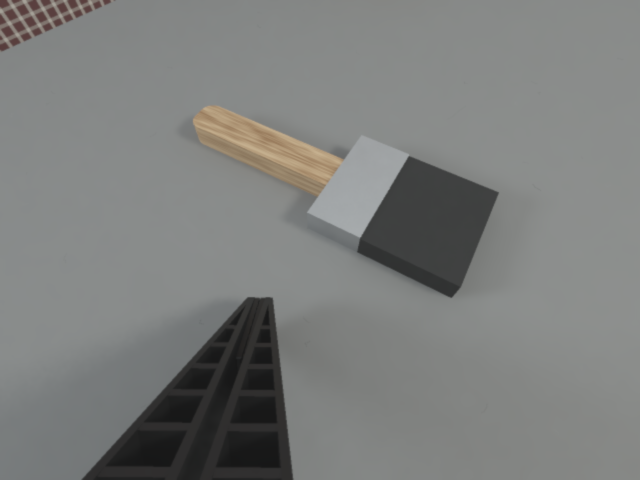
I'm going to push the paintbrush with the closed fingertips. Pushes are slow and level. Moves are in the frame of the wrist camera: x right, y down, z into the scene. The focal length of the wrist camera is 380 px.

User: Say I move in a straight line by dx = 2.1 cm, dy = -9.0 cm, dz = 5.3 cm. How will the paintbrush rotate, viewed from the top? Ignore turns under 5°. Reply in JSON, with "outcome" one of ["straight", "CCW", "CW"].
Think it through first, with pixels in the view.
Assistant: The push goes from (261, 317) to (315, 126).
In the view, it goes mostly up.
The center of mass is at (353, 188).
The push's line passes left of the center of mass.
Pushing up, left of the center of mass, turns it clockwise.
Answer: {"outcome": "CW"}

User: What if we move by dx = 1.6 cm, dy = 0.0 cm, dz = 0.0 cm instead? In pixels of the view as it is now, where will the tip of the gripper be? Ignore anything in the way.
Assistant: (302, 317)
